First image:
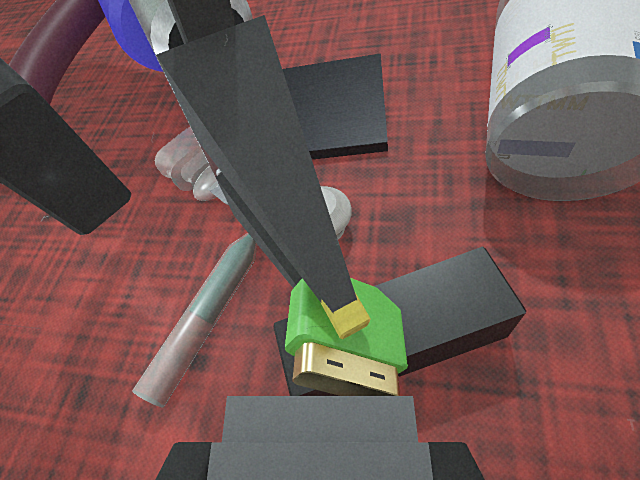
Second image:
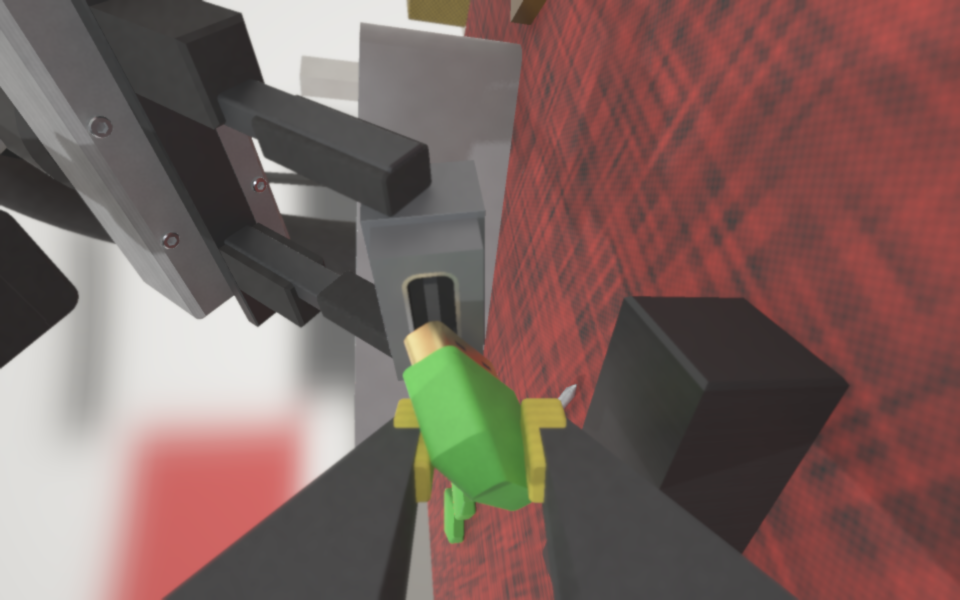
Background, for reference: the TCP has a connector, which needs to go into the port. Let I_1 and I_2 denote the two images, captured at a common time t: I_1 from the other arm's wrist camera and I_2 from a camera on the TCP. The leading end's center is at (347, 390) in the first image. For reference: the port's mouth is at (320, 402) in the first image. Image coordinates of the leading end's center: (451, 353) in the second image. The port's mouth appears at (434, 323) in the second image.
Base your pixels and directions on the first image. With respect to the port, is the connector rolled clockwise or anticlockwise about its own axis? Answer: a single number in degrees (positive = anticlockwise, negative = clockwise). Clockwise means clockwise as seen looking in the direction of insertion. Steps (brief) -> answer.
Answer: Across its leading end, its midline runs from (296, 377) to (394, 402)
Matched to the port, that would run from (291, 387) to (404, 393)
So it's rolled about 28° anticlockwise
Final answer: 28
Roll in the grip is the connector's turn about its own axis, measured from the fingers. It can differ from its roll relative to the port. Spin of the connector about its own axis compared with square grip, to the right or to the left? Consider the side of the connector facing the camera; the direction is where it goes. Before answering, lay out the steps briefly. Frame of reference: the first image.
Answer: Across its leading end, its midline runs from (296, 377) to (394, 402)
Square in the fingers, that would run from (291, 387) to (404, 393)
So it's rolled about 27° to the right
Final answer: Right
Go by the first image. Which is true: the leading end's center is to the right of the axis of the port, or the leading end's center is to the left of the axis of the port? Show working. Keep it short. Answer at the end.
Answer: Leading end at (347, 390), port at (320, 402)
Gap along the axis ≈ 2.8 mm
Pushed straight in, it lands at (348, 403)
Its miss has a component of 28.1 px to the right
Scale that way ≈ 4.51 px/mm
Offset = 28.1 / 4.51 = 6.2 mm
Final answer: Right
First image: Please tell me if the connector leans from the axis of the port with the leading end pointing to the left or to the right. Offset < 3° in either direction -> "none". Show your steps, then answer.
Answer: Leading end at (347, 390)
10 mm back along its center line: (347, 349)
If it were straight, that would be at (346, 346)
The difference has a component of 1.5 px to the right
At about 4.1 px/mm, that's 1.5 / 4.1 = 0.4 mm
Its tail end leans asin(0.4 / 10) = 2° that way, so its leading end points to the left
Final answer: none
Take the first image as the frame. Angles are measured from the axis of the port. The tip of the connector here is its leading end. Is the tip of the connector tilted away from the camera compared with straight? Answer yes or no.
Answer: no
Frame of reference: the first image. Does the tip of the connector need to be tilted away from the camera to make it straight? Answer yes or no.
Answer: yes
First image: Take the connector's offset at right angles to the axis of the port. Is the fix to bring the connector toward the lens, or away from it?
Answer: Toward the lens, 2.9 mm.
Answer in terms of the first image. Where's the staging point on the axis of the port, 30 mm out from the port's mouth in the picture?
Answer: (320, 277)
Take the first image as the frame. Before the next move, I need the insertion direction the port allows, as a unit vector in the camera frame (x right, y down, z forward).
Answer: [0.00, 0.86, -0.50]
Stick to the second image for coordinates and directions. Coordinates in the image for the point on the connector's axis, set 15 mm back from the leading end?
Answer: (478, 418)
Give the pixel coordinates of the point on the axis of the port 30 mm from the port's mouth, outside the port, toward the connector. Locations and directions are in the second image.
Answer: (449, 474)
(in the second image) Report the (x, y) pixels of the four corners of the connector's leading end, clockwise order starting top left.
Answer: (399, 339), (435, 316), (494, 364), (464, 383)
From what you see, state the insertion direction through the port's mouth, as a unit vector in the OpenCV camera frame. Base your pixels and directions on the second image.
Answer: [-0.13, -0.74, 0.66]
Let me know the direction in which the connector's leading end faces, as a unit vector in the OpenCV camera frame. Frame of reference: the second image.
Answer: [-0.35, -0.73, 0.59]
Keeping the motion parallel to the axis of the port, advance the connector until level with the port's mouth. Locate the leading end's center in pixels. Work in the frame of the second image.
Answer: (450, 342)
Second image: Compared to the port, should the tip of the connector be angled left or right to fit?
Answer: Right.
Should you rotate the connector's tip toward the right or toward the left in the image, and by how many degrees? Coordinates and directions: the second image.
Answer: Toward the right, 13°
